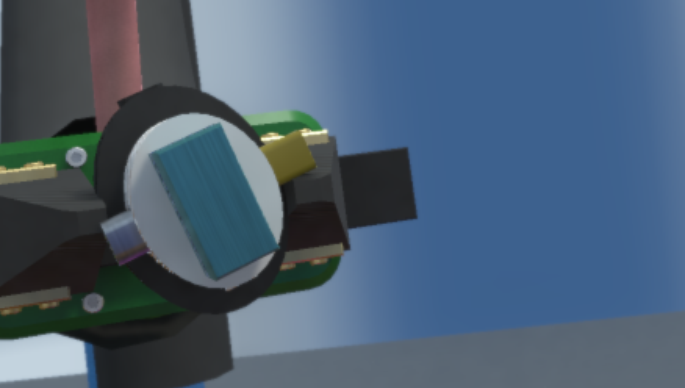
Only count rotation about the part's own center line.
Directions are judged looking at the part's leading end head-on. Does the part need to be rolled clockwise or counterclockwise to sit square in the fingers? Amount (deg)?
18° clockwise
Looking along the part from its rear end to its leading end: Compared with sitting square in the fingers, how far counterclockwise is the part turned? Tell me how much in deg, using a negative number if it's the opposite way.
-18
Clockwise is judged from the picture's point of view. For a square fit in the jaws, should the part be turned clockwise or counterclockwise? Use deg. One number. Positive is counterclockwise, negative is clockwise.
-18
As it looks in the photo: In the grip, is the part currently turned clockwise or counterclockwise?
counterclockwise
